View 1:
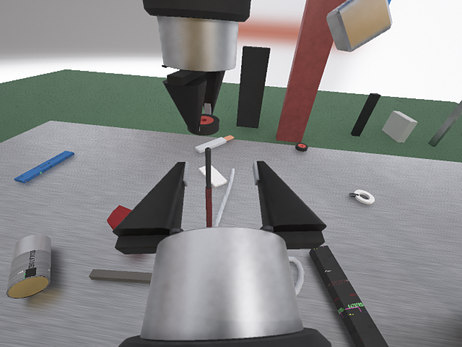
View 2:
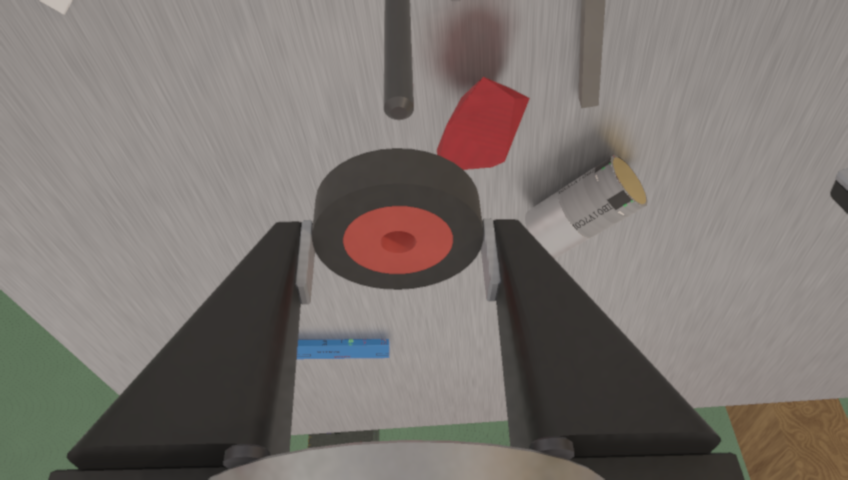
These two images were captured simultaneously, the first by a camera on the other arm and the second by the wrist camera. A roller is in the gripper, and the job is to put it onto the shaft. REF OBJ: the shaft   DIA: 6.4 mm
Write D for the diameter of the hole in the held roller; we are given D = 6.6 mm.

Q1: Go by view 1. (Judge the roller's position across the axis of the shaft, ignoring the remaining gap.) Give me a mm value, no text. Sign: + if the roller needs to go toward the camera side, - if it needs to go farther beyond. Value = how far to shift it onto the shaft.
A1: 1.9
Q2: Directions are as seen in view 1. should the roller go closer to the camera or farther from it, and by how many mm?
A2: closer to the camera, 1.9 mm
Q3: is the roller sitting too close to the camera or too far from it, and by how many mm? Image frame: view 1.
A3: too far from the camera, 1.9 mm
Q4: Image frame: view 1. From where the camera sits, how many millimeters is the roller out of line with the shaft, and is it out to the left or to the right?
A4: 4.1 mm, to the left
